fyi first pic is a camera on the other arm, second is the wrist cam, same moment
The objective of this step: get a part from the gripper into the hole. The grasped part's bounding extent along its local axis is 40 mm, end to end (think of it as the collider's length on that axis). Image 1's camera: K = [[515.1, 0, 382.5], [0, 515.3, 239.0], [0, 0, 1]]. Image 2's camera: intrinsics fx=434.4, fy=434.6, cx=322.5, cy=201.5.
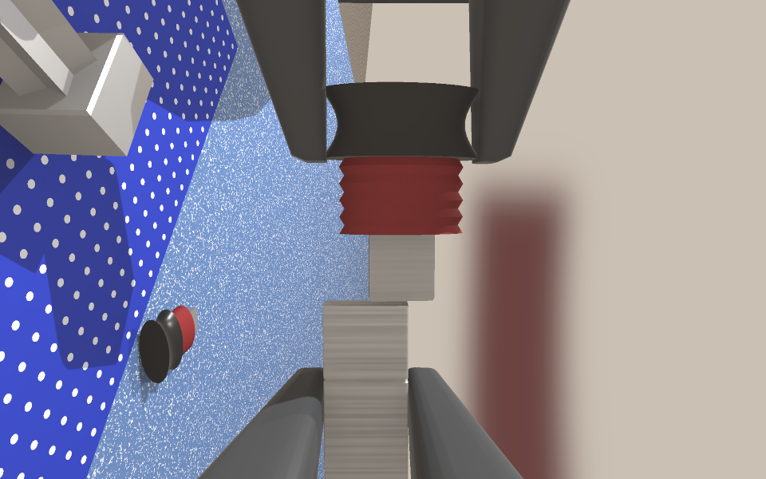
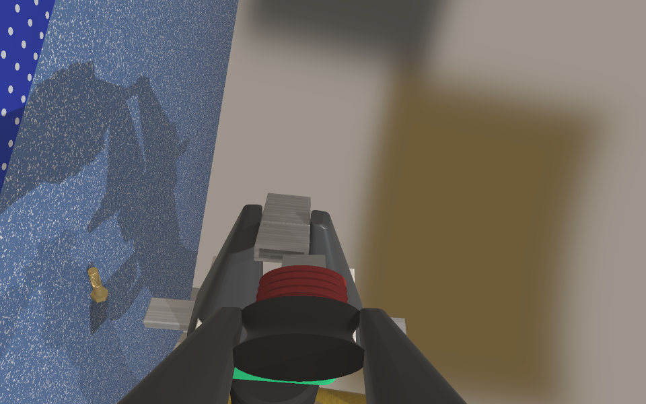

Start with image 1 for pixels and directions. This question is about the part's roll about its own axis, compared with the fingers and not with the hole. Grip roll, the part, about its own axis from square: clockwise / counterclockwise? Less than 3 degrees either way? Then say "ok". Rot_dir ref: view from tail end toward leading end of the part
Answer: ok
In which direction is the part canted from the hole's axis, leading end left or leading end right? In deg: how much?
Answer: 0.0 degrees
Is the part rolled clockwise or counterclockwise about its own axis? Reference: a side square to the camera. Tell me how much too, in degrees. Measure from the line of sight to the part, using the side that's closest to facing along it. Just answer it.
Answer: 7.4 degrees counterclockwise
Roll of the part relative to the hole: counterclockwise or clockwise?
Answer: Counterclockwise
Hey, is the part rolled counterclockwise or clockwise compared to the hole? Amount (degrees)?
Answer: 5.2 degrees counterclockwise
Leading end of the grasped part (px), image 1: (401,300)
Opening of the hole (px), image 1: (365,302)
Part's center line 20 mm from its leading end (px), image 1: (401,196)
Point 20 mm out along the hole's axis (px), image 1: (365,198)
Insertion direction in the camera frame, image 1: [0.00, 1.00, 0.07]
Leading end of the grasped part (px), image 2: (304,257)
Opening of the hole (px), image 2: (281,254)
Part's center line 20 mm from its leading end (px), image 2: (301,300)
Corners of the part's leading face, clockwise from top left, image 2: (284,254), (324,254), (324,260), (284,260)
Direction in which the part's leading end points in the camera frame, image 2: [-0.01, -0.43, 0.90]
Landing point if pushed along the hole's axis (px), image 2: (304,256)
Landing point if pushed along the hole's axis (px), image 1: (401,302)
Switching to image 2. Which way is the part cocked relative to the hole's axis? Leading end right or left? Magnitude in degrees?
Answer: 0.0 degrees
